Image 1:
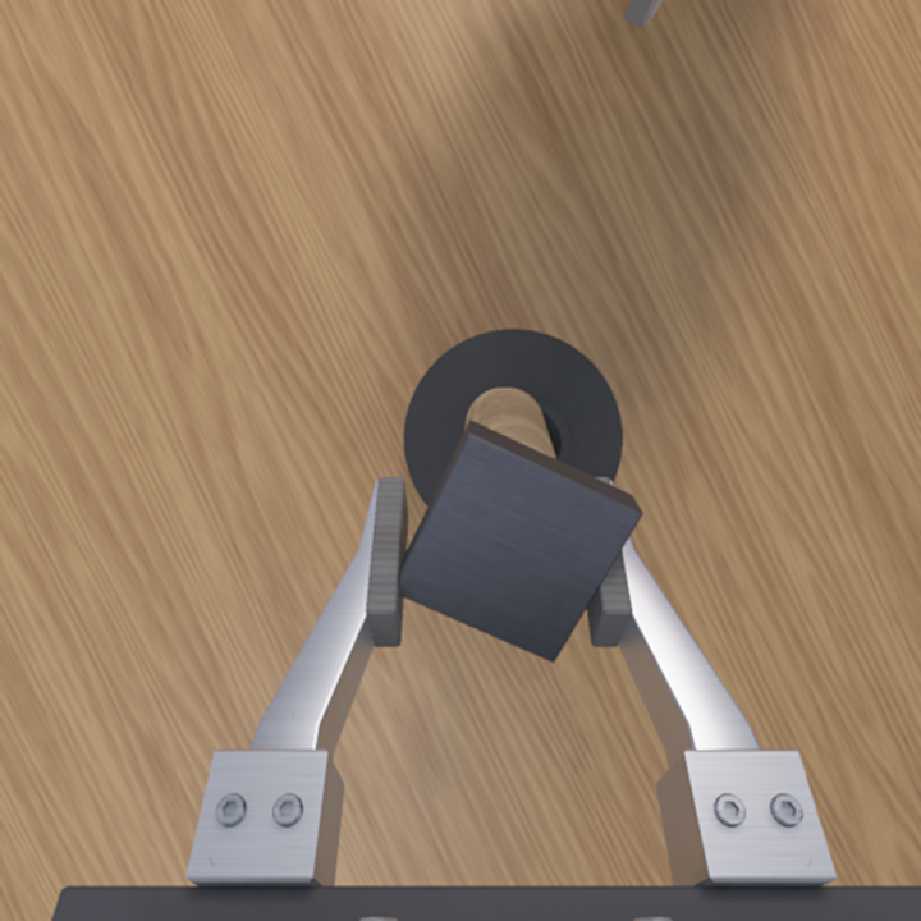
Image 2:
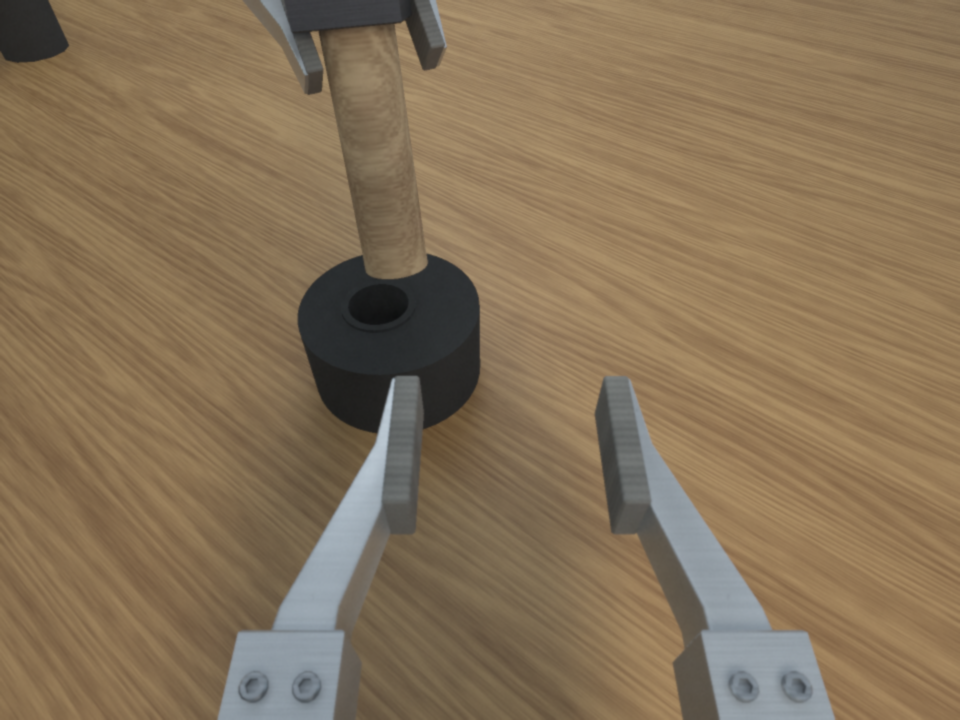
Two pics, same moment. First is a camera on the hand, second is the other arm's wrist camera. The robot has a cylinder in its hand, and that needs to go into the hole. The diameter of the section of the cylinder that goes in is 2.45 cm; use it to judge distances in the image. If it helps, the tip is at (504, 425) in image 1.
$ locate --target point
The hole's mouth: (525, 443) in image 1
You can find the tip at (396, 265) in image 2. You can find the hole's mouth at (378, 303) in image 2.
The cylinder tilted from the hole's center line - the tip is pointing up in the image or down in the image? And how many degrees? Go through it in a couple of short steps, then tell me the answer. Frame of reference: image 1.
Tip at (504, 425)
50 mm back along its center line: (508, 475)
If it were straight, that would be at (518, 419)
The difference has a component of 56.8 px down in the image
At about 4.16 px/mm, that's 56.8 / 4.16 = 13.7 mm
Its back end leans asin(13.7 / 50) = 16° that way, so its tip points up in the image
=> up, 16°
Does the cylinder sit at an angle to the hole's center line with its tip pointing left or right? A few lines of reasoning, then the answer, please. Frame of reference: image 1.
Tip at (504, 425)
50 mm back along its center line: (508, 475)
If it were straight, that would be at (518, 419)
The difference has a component of 9.9 px left
At about 4.16 px/mm, that's 9.9 / 4.16 = 2.4 mm
Its back end leans asin(2.4 / 50) = 3° that way, so its tip points right
=> right
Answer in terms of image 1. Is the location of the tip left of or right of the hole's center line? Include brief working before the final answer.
Tip at (504, 425), hole at (525, 443)
Gap along the axis ≈ 21.7 mm
Pushed straight in, it lands at (500, 427)
Its miss has a component of 24.5 px left
Scale that way ≈ 2.88 px/mm
Offset = 24.5 / 2.88 = 8.5 mm
=> left
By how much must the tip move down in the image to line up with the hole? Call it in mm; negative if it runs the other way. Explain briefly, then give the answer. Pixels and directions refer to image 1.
Tip at (504, 425), hole at (525, 443)
Gap along the axis ≈ 21.7 mm
Pushed straight in, it lands at (500, 427)
Its miss has a component of 16.2 px up in the image
Scale that way ≈ 2.88 px/mm
Offset = 16.2 / 2.88 = 5.6 mm
=> +5.6
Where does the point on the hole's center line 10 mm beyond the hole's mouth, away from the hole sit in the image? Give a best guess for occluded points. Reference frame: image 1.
(527, 443)
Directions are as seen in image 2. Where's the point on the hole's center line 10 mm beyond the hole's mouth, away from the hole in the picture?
(375, 285)
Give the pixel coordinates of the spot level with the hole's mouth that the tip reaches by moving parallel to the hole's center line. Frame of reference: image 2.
(402, 305)
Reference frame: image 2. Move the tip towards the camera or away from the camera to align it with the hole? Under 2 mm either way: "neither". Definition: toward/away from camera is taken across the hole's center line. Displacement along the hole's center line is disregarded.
away
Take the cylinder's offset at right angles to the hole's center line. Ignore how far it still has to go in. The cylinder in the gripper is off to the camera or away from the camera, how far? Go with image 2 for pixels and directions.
To the camera, 3.3 mm.
